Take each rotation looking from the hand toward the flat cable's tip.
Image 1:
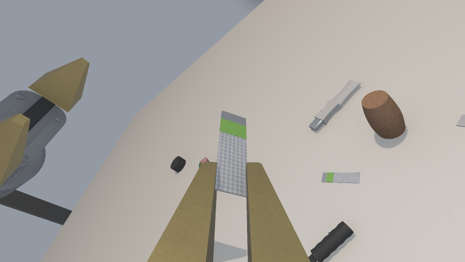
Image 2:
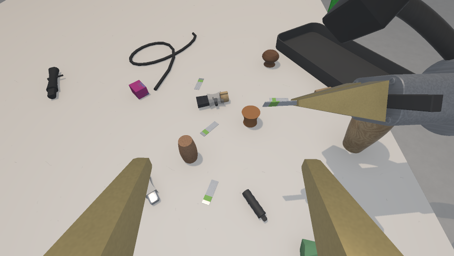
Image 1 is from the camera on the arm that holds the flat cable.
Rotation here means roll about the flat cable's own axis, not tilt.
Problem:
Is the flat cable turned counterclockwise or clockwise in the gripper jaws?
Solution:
Clockwise
